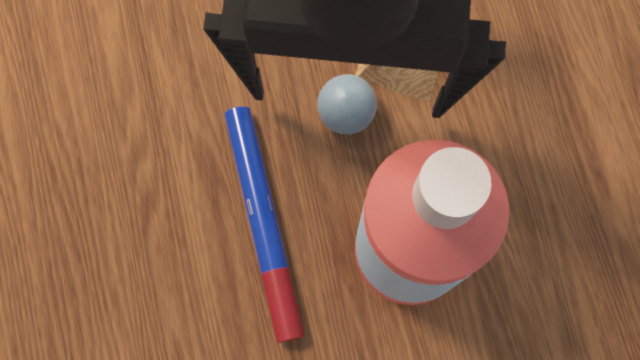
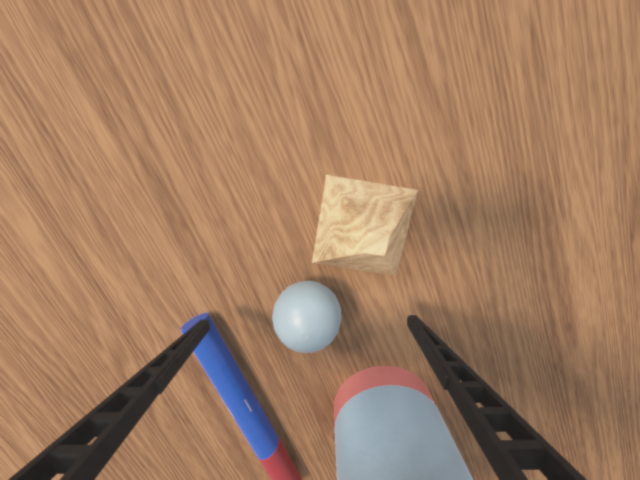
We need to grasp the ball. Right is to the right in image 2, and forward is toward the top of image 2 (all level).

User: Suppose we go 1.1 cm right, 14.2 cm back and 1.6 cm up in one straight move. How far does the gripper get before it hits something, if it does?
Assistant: About 4.2 cm
